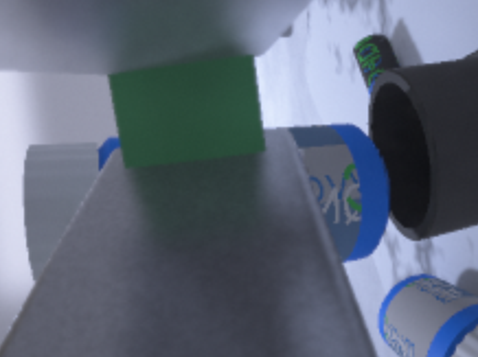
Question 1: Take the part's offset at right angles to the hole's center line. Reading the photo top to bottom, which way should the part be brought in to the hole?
Toward the top
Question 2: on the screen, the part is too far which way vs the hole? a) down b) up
a
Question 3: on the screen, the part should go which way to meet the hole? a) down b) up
b
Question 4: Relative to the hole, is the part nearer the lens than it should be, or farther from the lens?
Farther
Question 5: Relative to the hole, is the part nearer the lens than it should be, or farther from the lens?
Farther
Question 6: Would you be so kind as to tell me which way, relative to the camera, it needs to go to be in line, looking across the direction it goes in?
Toward the camera
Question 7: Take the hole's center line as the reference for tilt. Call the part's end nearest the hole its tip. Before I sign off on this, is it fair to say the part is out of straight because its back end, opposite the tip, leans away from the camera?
No
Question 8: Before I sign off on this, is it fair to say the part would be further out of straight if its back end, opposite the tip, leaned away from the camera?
No
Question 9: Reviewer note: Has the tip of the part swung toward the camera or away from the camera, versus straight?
The tip has swung 13° away from the camera.
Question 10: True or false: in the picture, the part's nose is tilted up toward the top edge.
False
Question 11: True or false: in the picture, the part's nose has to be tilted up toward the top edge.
True
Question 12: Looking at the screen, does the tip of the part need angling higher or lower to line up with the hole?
Higher
